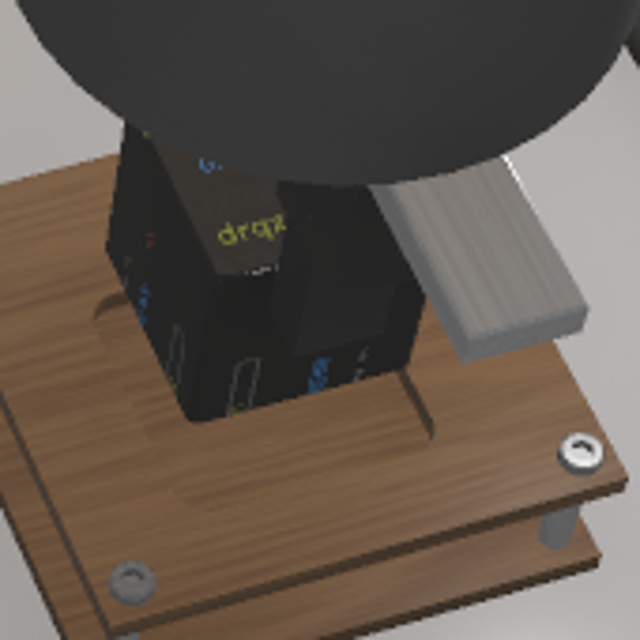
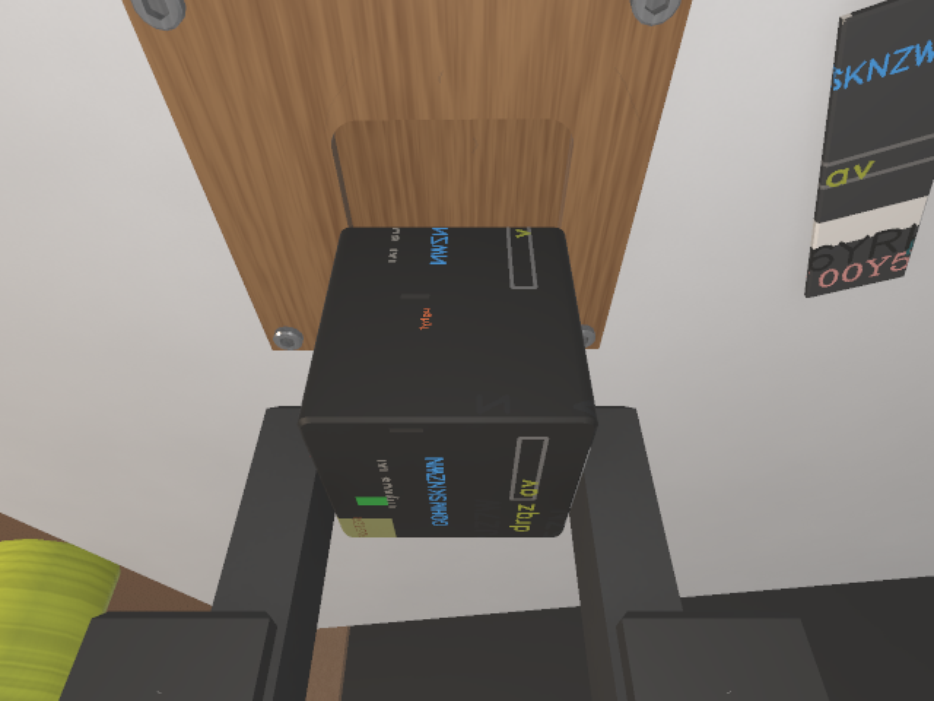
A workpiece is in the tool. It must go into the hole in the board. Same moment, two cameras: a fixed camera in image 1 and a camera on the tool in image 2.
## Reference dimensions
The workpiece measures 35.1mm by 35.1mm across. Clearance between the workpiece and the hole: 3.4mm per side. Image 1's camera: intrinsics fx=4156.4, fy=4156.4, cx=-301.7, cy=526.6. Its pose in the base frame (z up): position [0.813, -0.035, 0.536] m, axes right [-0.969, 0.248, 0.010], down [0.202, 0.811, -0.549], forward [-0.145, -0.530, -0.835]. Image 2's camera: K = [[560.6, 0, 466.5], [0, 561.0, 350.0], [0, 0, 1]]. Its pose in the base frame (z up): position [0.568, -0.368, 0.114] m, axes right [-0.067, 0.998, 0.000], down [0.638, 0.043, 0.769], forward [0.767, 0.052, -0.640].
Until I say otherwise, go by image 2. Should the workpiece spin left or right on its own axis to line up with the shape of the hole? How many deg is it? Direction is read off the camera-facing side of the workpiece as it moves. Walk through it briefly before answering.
Across its leading end, its midline runs from (358, 305) to (550, 305)
Matched to the hole, that would run from (358, 305) to (550, 304)
So it's rolled about 1° right
Answer: left, 1°

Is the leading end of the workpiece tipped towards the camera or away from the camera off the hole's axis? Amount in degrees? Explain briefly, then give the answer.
Leading end at (454, 305)
30 mm back along its center line: (451, 454)
If it were straight, that would be at (451, 454)
The difference has a component of 0.0 px towards the camera
At about 3.46 px/mm, that's 0.0 / 3.46 = 0.0 mm
Its back end leans asin(0.0 / 30) = 0° that way
Answer: 0°

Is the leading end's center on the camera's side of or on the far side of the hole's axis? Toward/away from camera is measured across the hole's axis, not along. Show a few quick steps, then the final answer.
Image 2: leading end at (454, 305), hole at (454, 222)
Image 1: leading end at (255, 305), hole at (262, 373)
Let g be the gap along the axis, d the offset away from image 2's camera, and s the offset to the right in image 2
s ≈ 0.3 mm
In image 2 it looks 14.4 mm out along the axis: 0.61 g + 0.79 d = 14.4
In image 1 it looks 9.6 mm out along the axis: 0.59 g - 0.41 d - 0.7 s = 9.6
Solving: g = 19.1 mm, d = 3.5 mm
Answer: far side
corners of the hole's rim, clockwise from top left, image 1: (82, 302), (334, 233), (446, 445), (186, 519)
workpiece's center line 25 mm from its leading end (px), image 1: (277, 200)
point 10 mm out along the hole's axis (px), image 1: (270, 334)
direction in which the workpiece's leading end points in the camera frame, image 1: [-0.01, 0.55, 0.84]
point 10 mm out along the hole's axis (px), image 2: (453, 256)
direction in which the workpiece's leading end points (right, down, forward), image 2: [0.00, -0.77, 0.64]
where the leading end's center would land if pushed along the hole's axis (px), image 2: (455, 237)
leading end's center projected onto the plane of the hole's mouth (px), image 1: (240, 380)

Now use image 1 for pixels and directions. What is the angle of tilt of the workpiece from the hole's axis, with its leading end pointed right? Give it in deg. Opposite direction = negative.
0

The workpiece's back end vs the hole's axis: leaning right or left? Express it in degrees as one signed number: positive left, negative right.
0

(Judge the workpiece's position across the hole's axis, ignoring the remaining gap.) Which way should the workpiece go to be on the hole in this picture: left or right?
right

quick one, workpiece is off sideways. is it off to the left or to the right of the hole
to the left
